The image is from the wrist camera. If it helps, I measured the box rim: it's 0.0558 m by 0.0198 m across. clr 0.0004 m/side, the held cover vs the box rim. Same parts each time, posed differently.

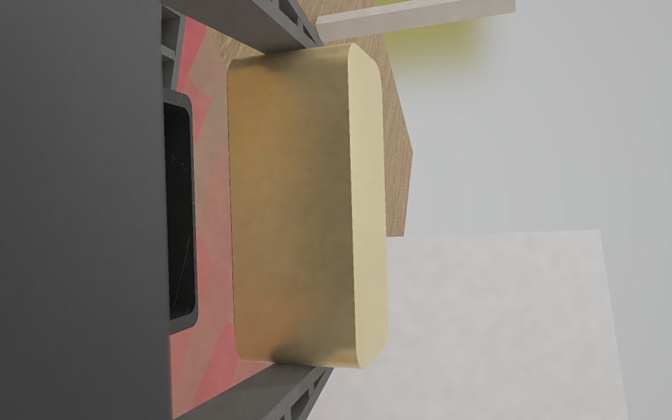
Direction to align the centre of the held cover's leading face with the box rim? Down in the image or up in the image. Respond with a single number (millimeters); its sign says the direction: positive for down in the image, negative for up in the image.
-0.1
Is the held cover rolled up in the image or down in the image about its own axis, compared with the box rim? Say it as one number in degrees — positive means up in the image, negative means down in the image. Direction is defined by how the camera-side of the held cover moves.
0
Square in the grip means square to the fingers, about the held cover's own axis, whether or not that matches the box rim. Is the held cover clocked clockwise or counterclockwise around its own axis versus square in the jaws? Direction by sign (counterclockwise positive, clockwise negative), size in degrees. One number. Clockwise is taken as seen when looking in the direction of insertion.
0
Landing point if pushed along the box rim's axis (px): (170,211)

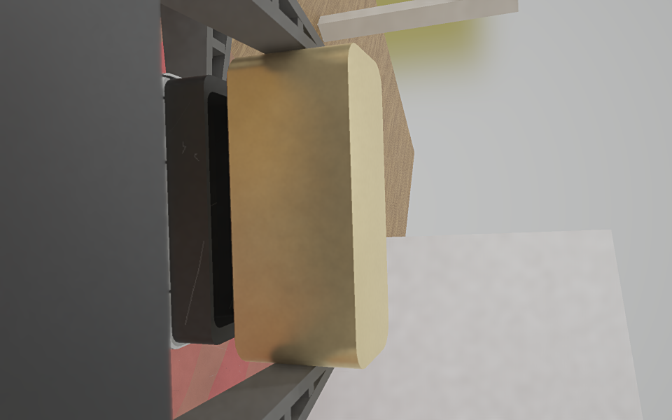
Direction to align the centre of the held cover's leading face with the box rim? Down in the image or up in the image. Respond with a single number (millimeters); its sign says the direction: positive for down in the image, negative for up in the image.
-0.1
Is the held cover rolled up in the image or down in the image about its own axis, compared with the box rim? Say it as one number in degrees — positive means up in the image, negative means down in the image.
0
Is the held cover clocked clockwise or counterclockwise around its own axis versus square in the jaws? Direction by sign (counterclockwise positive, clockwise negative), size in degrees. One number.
0
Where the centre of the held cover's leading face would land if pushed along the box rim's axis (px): (231,210)

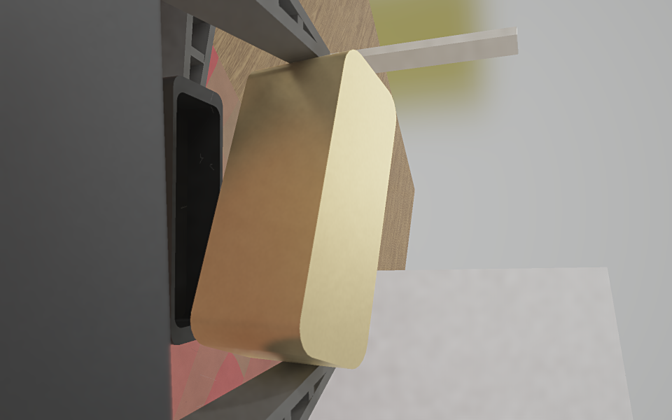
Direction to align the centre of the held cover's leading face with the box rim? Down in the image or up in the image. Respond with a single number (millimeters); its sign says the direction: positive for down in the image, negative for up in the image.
-0.4
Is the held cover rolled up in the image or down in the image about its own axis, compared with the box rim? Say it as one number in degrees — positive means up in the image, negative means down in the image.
19
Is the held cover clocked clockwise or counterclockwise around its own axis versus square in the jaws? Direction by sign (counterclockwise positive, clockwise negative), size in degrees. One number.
-23
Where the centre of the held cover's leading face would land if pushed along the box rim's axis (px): (209,211)

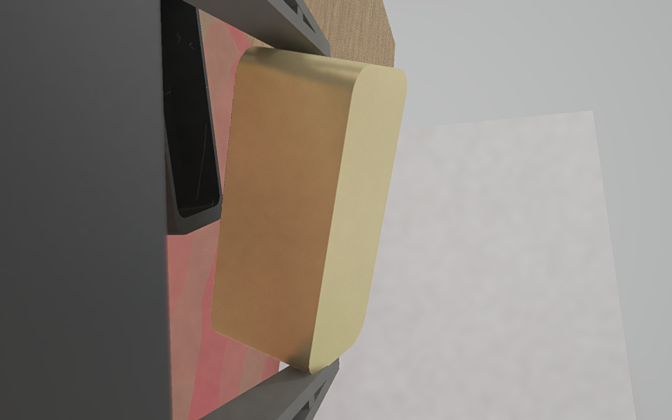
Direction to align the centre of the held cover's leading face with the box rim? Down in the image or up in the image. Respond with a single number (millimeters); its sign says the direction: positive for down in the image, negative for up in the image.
-21.6
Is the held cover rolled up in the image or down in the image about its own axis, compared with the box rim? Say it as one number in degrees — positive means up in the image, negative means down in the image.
1
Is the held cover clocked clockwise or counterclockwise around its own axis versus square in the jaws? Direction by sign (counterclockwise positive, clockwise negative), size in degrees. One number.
9
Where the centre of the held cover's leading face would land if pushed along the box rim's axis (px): (211,195)

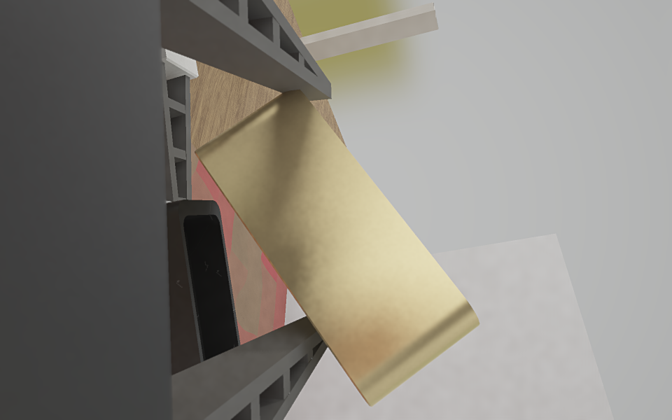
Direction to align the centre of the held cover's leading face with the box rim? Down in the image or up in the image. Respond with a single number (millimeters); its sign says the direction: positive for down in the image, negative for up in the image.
8.3
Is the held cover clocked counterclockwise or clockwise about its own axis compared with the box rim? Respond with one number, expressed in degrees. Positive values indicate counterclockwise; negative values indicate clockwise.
-12
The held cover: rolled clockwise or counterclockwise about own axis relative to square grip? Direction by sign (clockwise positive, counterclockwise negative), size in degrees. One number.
21
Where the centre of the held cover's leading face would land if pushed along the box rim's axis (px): (203,288)

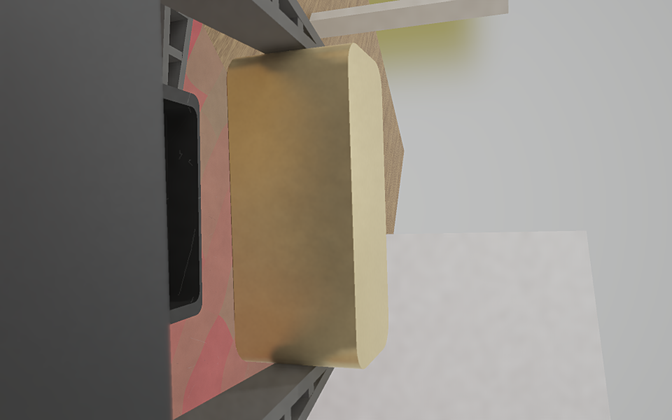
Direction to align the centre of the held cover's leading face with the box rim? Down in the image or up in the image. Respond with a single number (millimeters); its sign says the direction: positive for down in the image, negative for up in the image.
-1.2
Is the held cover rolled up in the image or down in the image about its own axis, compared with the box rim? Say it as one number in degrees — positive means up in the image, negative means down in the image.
0
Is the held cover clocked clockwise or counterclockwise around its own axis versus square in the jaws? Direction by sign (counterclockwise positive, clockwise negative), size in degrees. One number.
0
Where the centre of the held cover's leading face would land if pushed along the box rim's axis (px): (160,210)

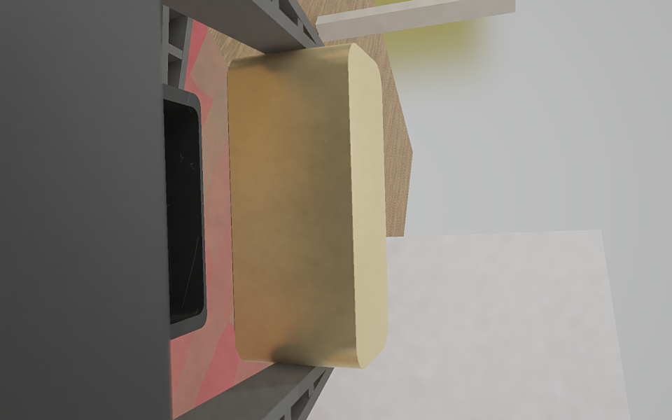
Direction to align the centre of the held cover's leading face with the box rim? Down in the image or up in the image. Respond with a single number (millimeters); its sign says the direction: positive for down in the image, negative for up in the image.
0.0
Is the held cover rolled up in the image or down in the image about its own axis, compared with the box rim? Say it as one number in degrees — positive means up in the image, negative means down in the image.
0
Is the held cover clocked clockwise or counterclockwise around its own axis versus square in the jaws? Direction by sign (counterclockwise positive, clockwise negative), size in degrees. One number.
0
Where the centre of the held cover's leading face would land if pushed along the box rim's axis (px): (180,211)

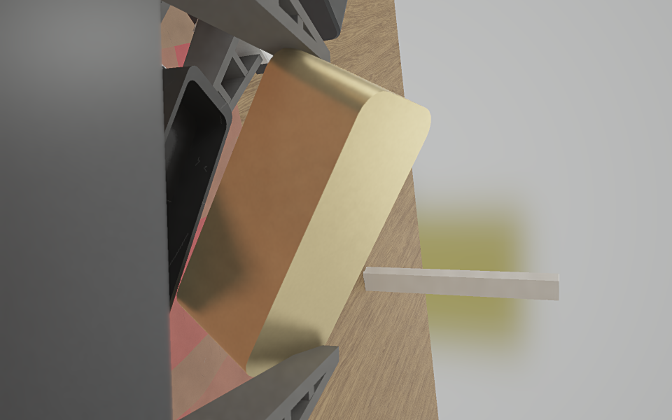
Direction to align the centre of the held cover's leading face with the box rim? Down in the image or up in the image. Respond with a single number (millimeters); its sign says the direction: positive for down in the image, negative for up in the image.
0.6
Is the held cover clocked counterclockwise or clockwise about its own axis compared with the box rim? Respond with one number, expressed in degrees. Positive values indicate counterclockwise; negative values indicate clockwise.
28
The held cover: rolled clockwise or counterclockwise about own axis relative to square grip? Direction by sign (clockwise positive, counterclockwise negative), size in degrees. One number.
5
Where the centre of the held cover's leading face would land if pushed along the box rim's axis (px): (202,187)
